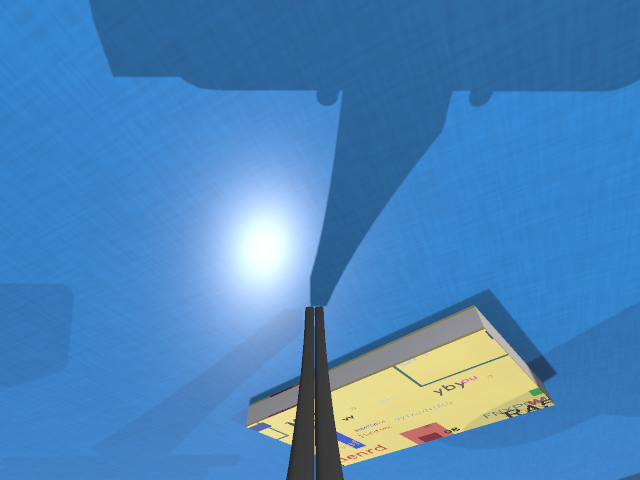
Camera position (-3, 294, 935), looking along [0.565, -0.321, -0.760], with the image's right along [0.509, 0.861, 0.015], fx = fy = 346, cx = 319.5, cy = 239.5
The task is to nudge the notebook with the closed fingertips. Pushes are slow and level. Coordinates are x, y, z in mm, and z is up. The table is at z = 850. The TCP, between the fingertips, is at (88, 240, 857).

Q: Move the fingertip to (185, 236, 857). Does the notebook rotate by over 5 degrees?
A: No
